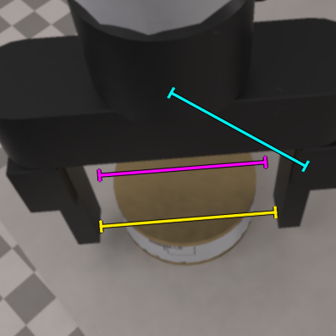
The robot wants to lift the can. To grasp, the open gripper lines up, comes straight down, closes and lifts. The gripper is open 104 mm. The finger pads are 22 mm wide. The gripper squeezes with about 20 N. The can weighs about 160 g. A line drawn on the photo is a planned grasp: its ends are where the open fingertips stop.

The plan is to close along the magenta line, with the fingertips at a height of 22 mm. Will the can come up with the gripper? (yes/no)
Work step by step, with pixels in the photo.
Open fingertips: [99, 175] and [265, 162]
Way in: clear.
The fingers overlap it by 13 mm from their tips.
Width at the pads: 84 mm
Once gripped, the pads press on it head-on.
Weight: about 160 g
Center of mass: [186, 190], 12 mm horizontally from the middle of where it's gripped
The pads can hold that.
Answer: yes
